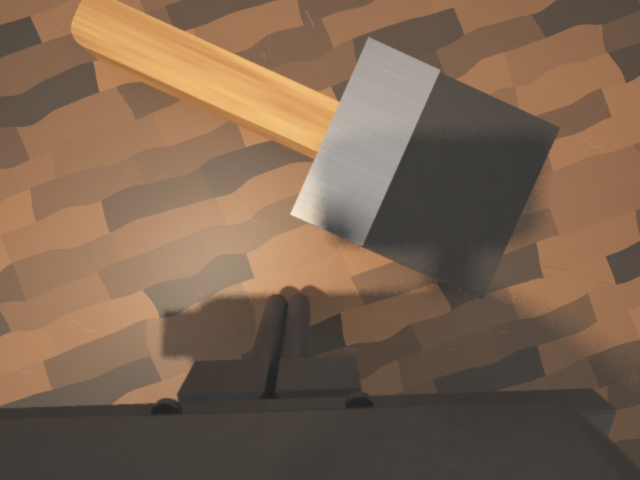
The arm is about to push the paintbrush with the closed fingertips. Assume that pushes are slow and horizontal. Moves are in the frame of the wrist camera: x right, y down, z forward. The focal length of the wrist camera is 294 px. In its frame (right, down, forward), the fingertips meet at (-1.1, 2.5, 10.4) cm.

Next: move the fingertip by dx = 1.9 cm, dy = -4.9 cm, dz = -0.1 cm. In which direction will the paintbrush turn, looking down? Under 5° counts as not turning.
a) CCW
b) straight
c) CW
b

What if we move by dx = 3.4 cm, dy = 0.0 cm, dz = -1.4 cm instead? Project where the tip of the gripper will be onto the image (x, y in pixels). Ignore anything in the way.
(395, 323)

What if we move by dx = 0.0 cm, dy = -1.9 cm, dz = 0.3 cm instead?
(289, 259)

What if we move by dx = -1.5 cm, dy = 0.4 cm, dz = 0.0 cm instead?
(246, 323)
